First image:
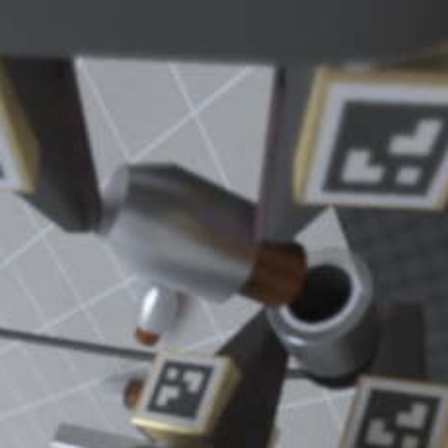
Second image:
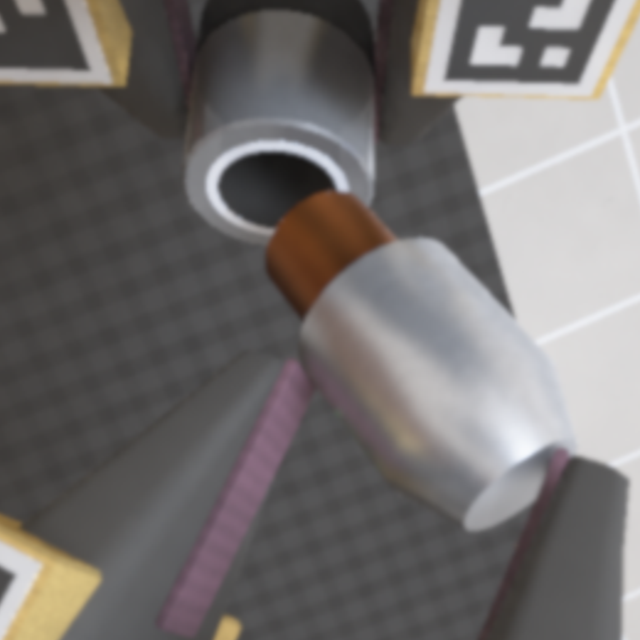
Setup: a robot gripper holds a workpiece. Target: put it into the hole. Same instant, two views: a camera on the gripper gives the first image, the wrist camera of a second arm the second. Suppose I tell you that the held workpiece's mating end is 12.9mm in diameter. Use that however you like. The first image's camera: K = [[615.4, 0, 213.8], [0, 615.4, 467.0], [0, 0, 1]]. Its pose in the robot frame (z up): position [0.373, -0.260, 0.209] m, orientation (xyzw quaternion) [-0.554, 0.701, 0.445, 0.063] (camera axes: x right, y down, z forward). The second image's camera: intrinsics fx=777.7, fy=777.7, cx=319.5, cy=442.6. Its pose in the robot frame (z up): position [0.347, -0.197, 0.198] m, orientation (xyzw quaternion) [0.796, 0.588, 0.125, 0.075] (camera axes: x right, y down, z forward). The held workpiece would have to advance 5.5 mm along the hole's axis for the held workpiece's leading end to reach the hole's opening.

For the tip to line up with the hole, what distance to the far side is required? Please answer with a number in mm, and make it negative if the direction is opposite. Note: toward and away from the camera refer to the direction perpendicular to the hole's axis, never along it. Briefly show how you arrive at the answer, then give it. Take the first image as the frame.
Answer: The first image: tip at x=293, y=279, hole at x=318, y=293
The second image: tip at x=307, y=232, hole at x=277, y=192
Let g be the gap along the axis, d the offset away from the first image's camera, and s the offset to the right in the first image
s ≈ -3.0 mm
In the first image it looks 4.7 mm out along the axis: 0.58 g + 0.81 d + 0.02 s = 4.7
In the second image it looks 3.5 mm across the axis (right is positive): 0.68 d - 0.73 s = 3.5
Solving: g = 5.5 mm, d = 1.9 mm
Answer: -1.9

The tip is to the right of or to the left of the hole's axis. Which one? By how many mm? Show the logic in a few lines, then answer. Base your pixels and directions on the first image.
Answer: Tip at x=293, y=279, hole at x=318, y=293
Gap along the axis ≈ 5.5 mm
Pushed straight in, it lands at x=301, y=294
Its miss has a component of 16.1 px left
Scale that way ≈ 5.28 px/mm
Offset = 16.1 / 5.28 = 3.0 mm
Answer: left, 3.0 mm

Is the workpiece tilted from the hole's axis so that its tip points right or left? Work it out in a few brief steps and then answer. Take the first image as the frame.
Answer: Tip at x=293, y=279
30 mm back along its center line: x=151, y=218
If it were straight, that would be at x=234, y=165
The difference has a component of 102.9 px left
At about 6.5 px/mm, that's 102.9 / 6.5 = 15.8 mm
Its rear end leans asin(15.8 / 30) = 32° that way, so its tip points right
Answer: right

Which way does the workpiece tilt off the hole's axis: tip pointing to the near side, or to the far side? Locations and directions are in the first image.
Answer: near side

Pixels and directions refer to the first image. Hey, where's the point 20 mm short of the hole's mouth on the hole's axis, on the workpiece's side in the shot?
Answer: x=288, y=229

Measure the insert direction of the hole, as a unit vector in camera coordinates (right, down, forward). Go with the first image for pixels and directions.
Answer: [0.40, 0.29, 0.87]

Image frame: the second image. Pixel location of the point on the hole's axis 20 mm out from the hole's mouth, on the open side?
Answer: x=268, y=351

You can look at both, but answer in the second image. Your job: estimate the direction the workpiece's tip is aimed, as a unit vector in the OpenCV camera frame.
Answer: [-0.51, -0.72, 0.47]

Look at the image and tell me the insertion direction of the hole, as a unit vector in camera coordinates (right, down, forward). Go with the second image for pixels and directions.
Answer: [0.03, -0.93, 0.36]

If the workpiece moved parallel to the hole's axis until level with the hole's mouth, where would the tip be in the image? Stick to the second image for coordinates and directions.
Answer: x=309, y=191

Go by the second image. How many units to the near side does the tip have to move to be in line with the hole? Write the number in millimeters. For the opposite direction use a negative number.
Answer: -0.6
